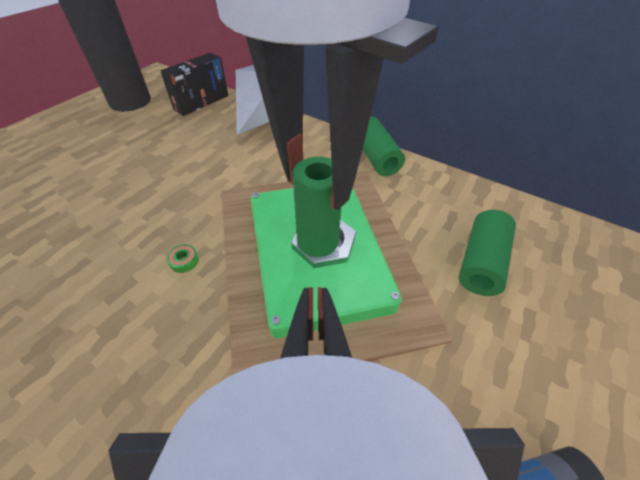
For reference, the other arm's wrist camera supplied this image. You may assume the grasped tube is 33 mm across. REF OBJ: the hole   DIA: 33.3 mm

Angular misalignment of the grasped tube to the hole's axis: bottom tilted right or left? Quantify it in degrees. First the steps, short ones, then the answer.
Bottom at [317, 240]
50 mm back along its center line: [318, 193]
If it were straight, that would be at [318, 193]
The difference has a component of 0.0 px right
At about 1.48 px/mm, that's 0.0 / 1.48 = 0.0 mm
Its top leans asin(0.0 / 50) = 0° that way
So: 0 degrees
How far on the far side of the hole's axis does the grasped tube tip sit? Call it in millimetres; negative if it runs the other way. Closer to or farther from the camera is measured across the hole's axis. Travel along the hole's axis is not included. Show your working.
Bottom at [317, 240], hole at [324, 236]
Gap along the axis ≈ 2.2 mm
Pushed straight in, it lands at [317, 242]
Its miss has a component of 6.0 px closer to the camera
Scale that way ≈ 0.96 px/mm
Offset = 6.0 / 0.96 = 6.2 mm
So: -6.2
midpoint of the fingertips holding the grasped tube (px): [317, 191]
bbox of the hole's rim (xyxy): [303, 221, 344, 252]
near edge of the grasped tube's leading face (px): [317, 257]
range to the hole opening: 26.9 cm
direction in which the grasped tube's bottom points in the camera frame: [0.00, 0.66, 0.75]
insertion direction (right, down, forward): [0.00, 0.66, 0.75]
